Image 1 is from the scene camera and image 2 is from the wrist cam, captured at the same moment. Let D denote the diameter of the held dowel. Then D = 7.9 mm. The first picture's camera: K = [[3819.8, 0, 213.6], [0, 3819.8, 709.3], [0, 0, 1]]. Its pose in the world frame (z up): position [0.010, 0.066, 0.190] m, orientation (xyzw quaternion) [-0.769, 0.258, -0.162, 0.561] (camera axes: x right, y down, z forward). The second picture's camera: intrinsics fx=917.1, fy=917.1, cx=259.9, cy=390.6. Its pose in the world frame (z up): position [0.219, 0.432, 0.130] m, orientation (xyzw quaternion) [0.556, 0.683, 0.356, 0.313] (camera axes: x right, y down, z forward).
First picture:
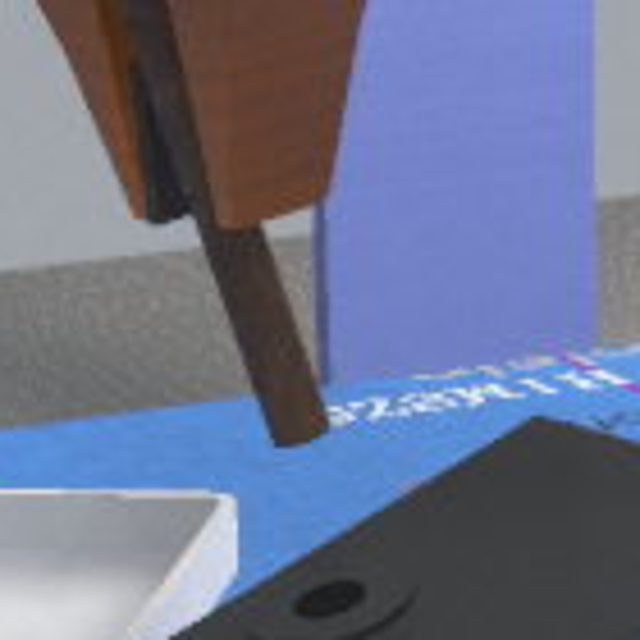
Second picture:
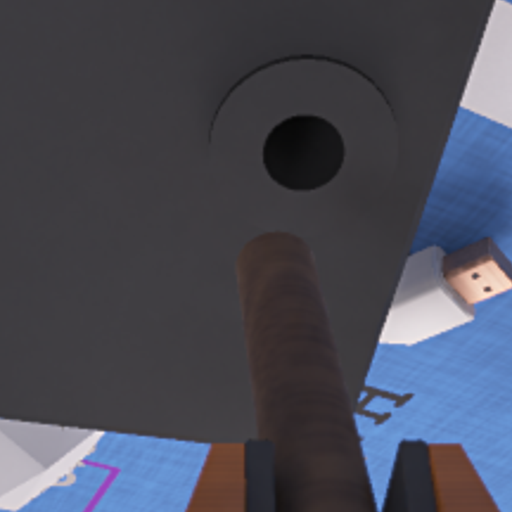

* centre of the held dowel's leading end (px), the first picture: (301, 433)
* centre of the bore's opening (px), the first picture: (329, 599)
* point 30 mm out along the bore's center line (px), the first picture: (268, 395)
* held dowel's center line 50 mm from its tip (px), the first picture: (174, 67)
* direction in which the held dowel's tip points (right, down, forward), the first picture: [0.32, 0.86, 0.41]
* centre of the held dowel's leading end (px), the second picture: (275, 266)
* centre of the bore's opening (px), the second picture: (303, 153)
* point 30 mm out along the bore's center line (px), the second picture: (321, 295)
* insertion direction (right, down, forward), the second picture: [-0.02, -0.65, 0.76]
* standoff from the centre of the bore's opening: 25.1 mm
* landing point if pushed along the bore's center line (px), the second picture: (268, 152)
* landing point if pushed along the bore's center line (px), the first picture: (352, 604)
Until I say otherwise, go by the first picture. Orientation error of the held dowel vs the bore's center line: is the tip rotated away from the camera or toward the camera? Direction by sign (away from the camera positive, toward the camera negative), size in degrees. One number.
-3
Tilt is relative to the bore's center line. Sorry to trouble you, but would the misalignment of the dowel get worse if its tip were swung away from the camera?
No
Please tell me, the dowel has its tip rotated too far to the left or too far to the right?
Too far to the right.
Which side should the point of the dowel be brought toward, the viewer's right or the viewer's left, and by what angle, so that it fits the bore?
The viewer's left, 2°
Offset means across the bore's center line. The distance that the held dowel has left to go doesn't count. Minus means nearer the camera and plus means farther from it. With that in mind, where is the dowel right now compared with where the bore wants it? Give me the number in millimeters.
-3.3 mm
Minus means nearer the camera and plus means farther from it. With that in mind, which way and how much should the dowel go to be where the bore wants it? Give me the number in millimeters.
+3.3 mm
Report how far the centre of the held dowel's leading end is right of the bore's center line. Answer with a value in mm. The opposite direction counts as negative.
2.7
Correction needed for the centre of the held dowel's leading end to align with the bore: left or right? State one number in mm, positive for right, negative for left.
-2.7
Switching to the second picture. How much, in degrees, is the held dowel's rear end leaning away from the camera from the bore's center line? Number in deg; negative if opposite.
1
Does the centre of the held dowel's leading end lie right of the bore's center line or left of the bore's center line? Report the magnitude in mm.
left, 4.2 mm
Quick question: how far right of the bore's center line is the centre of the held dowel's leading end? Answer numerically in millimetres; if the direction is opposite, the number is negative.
-4.2
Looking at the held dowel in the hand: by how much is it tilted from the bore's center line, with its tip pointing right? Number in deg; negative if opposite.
-4
